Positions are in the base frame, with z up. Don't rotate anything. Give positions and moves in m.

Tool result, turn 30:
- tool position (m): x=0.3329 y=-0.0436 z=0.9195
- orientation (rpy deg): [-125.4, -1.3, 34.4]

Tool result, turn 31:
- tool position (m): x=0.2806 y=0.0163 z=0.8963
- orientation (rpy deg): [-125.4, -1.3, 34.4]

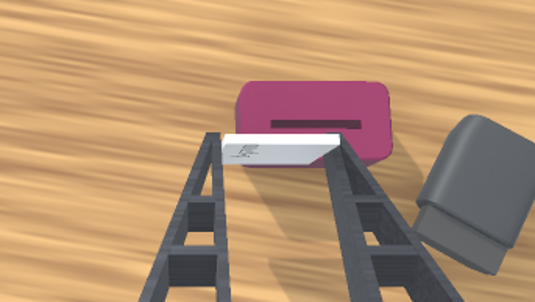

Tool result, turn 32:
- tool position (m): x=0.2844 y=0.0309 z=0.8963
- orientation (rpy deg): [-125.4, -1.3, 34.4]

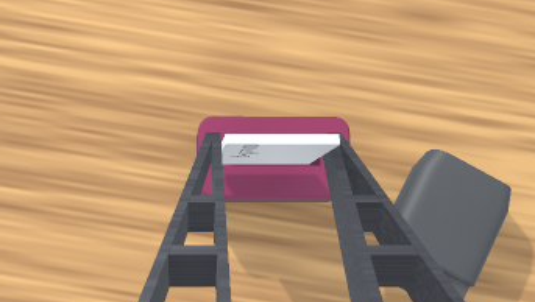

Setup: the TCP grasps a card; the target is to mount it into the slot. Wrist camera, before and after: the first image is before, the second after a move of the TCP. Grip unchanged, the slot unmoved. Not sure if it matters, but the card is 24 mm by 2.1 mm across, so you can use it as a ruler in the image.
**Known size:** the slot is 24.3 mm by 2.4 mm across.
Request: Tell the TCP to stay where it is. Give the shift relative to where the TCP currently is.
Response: x=0.0000 y=0.0000 z=0.0000
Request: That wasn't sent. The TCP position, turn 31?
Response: x=0.2806 y=0.0163 z=0.8963
